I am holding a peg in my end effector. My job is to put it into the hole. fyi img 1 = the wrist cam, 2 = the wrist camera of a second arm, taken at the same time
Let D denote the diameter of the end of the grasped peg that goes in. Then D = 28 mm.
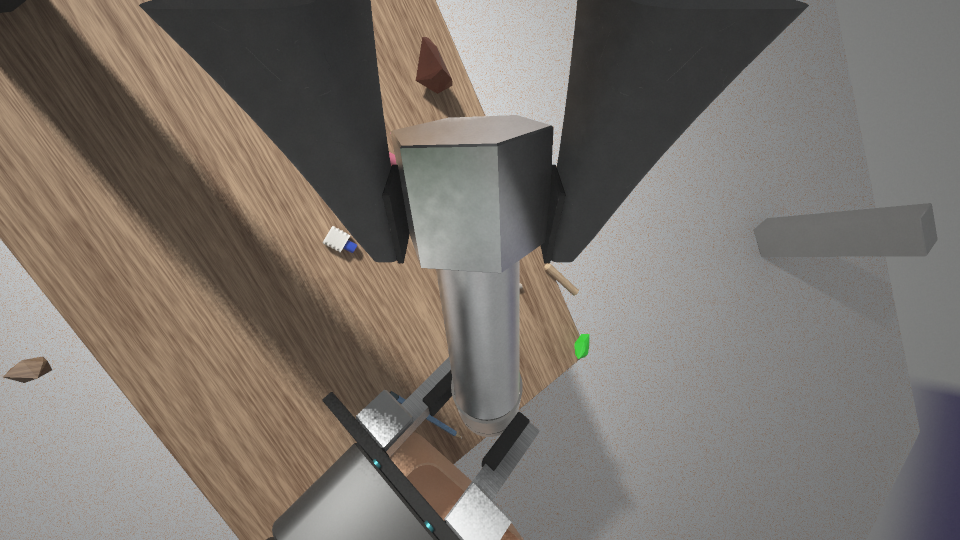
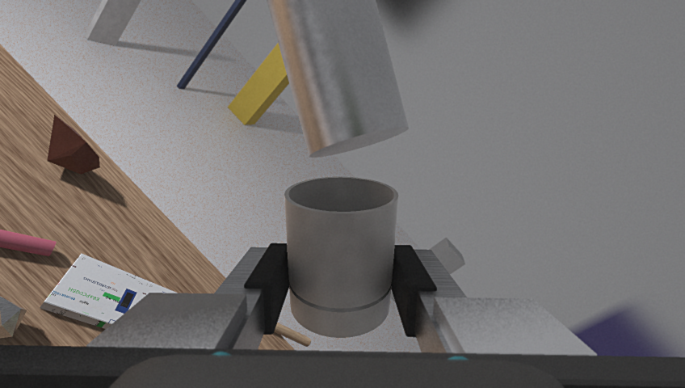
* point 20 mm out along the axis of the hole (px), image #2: (342, 125)

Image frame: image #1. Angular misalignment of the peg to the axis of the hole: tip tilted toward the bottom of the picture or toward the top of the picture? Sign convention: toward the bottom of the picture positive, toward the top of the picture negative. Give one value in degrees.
24

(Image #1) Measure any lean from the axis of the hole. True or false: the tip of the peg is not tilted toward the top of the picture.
True
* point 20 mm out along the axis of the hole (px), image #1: (485, 372)
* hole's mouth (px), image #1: (486, 384)
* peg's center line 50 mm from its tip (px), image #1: (480, 298)
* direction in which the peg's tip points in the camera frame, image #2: [0.26, 0.96, 0.04]
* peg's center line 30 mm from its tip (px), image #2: (329, 35)
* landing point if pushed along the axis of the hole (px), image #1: (487, 398)

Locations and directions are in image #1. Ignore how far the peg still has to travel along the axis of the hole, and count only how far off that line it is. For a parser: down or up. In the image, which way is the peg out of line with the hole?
down

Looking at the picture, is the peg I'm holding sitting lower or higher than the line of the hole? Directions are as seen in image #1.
lower
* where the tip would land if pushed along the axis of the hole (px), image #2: (356, 197)
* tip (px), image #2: (358, 143)
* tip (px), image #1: (486, 390)
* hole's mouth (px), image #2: (341, 192)
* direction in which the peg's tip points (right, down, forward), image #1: [0.07, 0.85, 0.52]
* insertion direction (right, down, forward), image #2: [-0.01, 0.94, 0.35]
